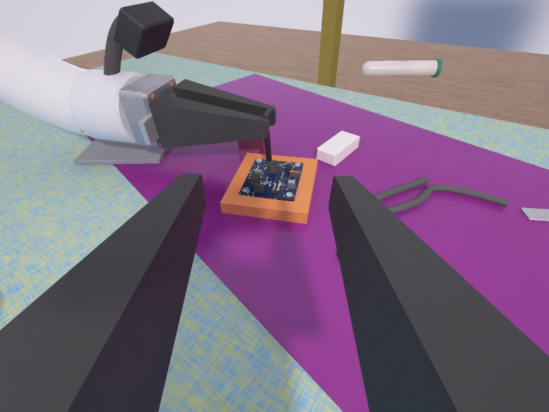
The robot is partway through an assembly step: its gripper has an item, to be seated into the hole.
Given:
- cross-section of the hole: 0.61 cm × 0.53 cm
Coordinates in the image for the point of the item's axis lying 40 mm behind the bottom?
(265,122)
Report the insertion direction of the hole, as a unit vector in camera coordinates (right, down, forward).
[0.03, 0.75, 0.66]
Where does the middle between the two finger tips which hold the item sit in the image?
(271,122)
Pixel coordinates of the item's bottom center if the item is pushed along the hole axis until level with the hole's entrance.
(269,161)
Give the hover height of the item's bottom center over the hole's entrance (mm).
2 mm
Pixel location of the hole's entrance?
(273,163)
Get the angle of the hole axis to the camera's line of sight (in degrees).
57 deg
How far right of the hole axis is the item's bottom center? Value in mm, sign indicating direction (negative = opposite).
-4
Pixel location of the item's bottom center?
(269,160)
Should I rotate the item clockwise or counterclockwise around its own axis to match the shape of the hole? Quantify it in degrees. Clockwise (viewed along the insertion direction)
Unclear from this view: probably between 55 deg clockwise and 18 deg counterclockwise. A closer look or another angle would help.
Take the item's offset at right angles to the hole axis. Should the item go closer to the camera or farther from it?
Closer
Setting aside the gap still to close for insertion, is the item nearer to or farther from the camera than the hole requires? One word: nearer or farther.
farther
